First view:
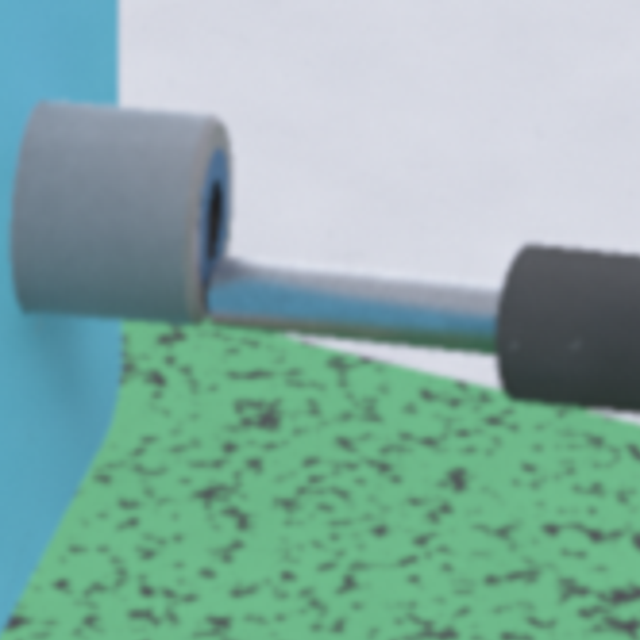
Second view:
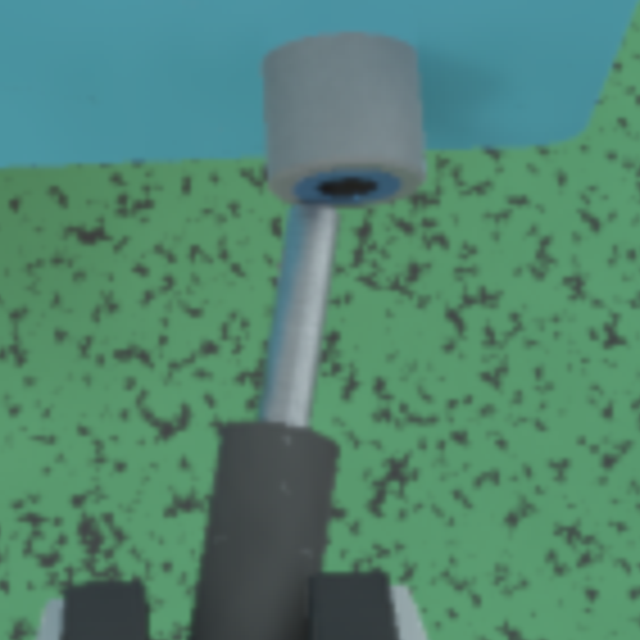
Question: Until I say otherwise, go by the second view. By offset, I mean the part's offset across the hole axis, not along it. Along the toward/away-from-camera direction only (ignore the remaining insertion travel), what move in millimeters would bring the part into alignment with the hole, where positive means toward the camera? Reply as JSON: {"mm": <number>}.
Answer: {"mm": 3}

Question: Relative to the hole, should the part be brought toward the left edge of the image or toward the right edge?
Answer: It should be brought toward the right edge.

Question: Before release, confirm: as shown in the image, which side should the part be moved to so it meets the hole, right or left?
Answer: Right

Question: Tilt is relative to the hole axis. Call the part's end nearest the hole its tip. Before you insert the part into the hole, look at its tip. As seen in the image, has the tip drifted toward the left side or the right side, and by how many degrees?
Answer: The right side, 11.1 degrees

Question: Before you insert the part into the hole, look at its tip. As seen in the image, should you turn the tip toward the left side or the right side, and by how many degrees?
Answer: The left side, 11.1 degrees

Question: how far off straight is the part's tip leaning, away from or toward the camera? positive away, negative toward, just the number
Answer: +4.3°

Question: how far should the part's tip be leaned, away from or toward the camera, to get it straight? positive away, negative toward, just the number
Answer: -4.3°
